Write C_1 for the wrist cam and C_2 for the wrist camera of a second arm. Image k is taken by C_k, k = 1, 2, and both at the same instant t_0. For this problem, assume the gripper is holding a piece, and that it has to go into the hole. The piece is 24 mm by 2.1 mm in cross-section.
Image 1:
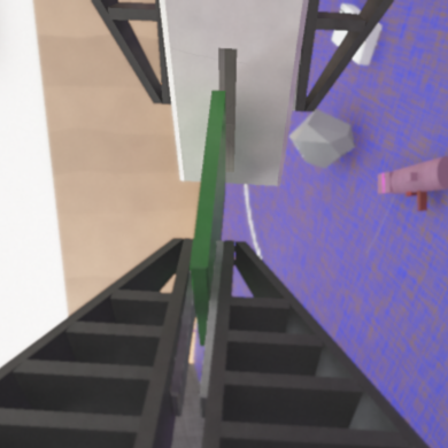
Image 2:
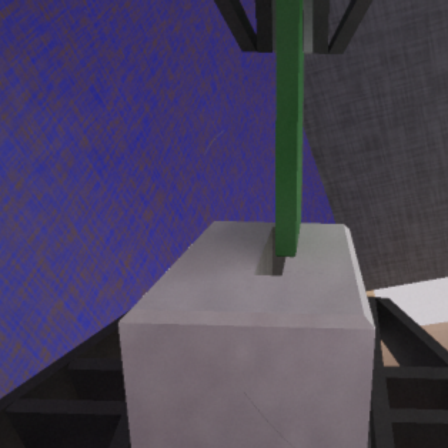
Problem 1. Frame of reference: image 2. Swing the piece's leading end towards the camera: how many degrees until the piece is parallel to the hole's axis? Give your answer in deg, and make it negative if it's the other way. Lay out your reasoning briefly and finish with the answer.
If it were straight, the piece would be seen about 79° from end-on
It's seen about 79° from end-on
Its rear end leans 79 - 79 = 0°
Answer: 0
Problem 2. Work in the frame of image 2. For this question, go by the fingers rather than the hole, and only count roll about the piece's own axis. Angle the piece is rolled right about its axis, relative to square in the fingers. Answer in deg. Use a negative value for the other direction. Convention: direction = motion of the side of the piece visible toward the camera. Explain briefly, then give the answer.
Across its leading end, its midline runs from [282, 234] to [299, 234]
Square in the fingers, that would run from [282, 234] to [299, 234]
So it's rolled about 0°
Answer: 0
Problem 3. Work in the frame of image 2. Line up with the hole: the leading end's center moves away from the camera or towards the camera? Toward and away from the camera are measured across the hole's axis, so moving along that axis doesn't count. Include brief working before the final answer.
Image 2: leading end at [290, 234], hole at [276, 246]
Image 1: leading end at [219, 148], hole at [227, 118]
Let g be the gap along the axis, d the offset away from image 2's camera, and s the offset to the right in image 2
s ≈ 1.7 mm
In image 2 it looks 1.5 mm out along the axis: 0.98 g + 0.21 d = 1.5
In image 1 it looks 5.0 mm out along the axis: 0.65 g + 0.75 d + 0.09 s = 5.0
Solving: g = 0.2 mm, d = 6.3 mm
Answer: Towards
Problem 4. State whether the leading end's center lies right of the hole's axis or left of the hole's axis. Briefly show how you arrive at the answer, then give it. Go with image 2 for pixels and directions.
Leading end at [290, 234], hole at [276, 246]
Gap along the axis ≈ 0.2 mm
Pushed straight in, it lands at [290, 235]
Its miss has a component of 14.1 px right
Scale that way ≈ 8.54 px/mm
Offset = 14.1 / 8.54 = 1.7 mm
Answer: Right
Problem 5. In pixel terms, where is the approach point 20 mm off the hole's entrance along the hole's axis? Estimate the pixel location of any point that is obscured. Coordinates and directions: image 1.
[218, 216]
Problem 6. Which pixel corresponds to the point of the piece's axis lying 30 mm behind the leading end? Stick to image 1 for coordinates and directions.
[204, 300]
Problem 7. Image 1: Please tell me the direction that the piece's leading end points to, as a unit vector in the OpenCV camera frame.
[0.06, -0.86, 0.51]
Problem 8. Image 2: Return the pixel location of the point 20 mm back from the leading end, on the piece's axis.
[292, 52]
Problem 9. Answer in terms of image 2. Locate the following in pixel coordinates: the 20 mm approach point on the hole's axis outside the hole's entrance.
[276, 47]
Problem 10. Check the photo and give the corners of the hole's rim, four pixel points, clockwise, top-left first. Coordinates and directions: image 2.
[272, 226], [292, 227], [282, 276], [253, 275]
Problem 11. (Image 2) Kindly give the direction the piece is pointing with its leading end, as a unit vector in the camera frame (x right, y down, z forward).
[-0.02, 0.93, 0.37]
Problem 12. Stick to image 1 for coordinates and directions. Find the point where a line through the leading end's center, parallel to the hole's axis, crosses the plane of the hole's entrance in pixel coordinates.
[219, 148]
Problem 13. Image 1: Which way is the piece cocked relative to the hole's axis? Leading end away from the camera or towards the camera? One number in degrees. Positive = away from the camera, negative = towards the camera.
0
